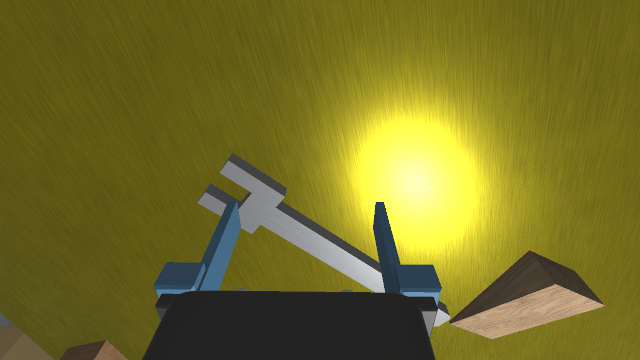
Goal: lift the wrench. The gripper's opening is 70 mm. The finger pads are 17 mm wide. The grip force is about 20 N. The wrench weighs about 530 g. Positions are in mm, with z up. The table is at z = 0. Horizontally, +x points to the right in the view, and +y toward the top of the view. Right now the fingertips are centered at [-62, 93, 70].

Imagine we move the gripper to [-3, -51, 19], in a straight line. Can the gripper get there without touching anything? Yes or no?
Yes
